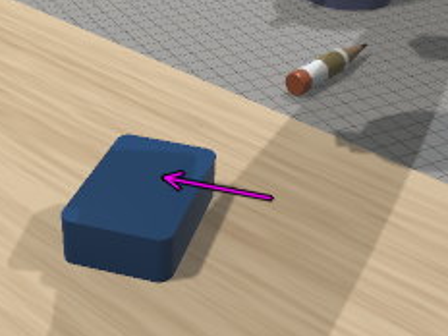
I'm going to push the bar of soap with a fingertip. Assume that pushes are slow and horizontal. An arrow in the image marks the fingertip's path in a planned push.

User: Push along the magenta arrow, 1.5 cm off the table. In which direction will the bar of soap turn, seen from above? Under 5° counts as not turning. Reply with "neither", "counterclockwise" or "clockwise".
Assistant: counterclockwise
